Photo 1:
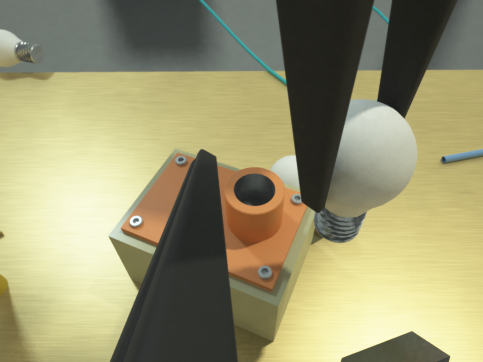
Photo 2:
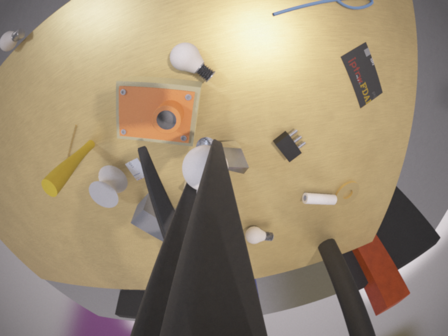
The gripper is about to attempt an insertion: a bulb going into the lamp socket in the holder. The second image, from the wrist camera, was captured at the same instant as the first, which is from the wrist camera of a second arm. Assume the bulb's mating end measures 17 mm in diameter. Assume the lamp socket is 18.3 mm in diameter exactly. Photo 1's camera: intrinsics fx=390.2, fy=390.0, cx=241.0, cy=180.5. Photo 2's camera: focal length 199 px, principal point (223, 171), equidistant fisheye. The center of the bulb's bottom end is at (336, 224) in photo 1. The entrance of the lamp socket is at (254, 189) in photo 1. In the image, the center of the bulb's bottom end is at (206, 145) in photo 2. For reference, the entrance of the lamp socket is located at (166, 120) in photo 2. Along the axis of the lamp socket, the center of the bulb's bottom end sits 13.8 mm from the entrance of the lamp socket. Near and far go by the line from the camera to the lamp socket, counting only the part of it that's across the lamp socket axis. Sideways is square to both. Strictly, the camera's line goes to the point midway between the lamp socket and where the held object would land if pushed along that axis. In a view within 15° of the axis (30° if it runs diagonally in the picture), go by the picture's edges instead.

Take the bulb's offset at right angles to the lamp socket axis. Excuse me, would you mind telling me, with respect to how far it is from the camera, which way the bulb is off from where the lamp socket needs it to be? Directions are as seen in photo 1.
Too near the camera

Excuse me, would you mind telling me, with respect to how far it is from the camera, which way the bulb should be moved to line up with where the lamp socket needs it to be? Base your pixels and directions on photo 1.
Farther from the camera
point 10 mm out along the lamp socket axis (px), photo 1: (254, 174)
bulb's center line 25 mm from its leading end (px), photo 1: (349, 180)
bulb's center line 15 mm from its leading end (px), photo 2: (205, 153)
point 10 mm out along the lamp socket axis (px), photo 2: (164, 123)
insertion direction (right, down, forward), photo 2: [-0.06, -0.54, 0.84]
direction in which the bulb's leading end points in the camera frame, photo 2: [-0.06, -0.54, 0.84]
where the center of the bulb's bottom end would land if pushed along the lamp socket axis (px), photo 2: (206, 139)
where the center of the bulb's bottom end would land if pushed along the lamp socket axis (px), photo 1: (330, 243)
